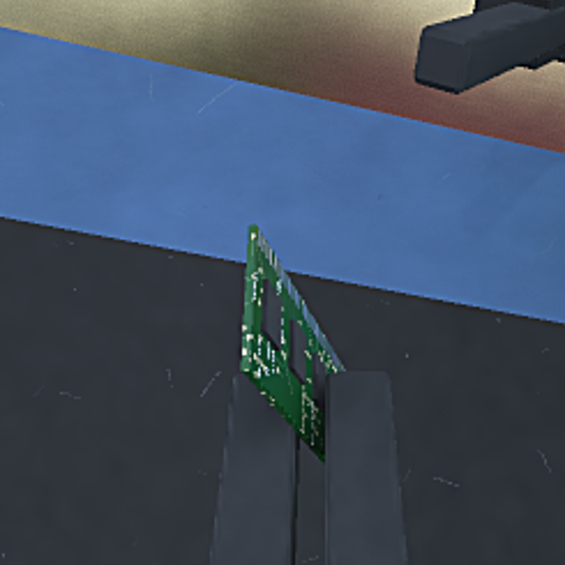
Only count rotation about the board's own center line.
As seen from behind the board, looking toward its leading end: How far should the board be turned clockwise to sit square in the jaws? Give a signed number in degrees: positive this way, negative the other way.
+16.6
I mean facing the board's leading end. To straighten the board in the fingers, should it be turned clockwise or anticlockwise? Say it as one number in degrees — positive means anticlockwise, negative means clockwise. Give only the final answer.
+16.6
